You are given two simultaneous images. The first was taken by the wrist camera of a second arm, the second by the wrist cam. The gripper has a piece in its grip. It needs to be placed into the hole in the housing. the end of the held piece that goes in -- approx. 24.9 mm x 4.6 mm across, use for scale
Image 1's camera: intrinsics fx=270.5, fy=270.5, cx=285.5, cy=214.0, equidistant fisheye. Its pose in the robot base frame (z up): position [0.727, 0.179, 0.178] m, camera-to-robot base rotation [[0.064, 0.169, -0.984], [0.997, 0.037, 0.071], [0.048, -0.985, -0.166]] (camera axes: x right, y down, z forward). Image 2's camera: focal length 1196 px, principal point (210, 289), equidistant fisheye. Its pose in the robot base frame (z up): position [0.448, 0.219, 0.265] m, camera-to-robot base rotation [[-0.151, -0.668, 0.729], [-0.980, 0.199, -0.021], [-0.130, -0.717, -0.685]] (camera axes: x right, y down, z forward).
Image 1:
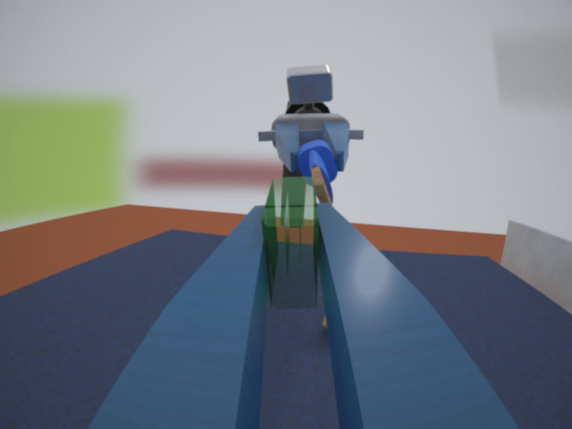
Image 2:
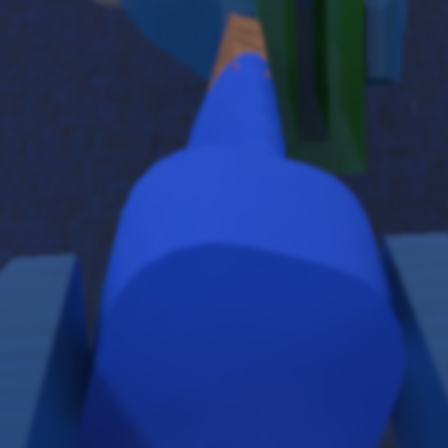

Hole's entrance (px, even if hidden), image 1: (294, 216)
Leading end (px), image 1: (325, 207)
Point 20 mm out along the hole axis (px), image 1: (295, 198)
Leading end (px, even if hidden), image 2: (222, 90)
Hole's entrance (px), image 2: (312, 68)
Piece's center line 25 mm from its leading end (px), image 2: (225, 144)
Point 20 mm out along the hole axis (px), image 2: (324, 105)
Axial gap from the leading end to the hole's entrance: 9.5 mm
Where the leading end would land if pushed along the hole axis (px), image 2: (221, 73)
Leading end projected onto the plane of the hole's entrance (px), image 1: (327, 216)
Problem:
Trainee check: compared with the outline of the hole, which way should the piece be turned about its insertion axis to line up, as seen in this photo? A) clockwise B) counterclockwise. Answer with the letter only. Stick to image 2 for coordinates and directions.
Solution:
B
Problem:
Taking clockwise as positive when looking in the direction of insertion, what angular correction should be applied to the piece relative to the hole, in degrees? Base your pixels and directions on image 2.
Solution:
-19°
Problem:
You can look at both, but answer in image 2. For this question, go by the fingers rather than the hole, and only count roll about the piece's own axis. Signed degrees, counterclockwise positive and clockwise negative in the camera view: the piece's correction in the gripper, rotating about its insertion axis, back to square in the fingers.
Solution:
19°
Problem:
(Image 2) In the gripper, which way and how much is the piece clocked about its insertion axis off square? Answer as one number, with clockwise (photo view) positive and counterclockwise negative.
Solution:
19°
